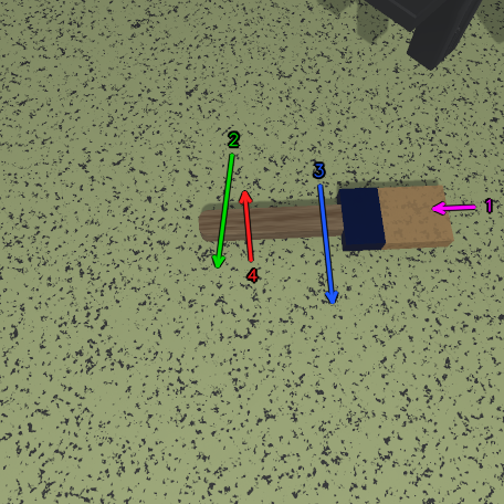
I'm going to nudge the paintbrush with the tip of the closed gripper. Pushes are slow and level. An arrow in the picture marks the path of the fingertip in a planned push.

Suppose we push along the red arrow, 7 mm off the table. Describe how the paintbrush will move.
It slides, and turns clockwise by about 25° (seen from above).
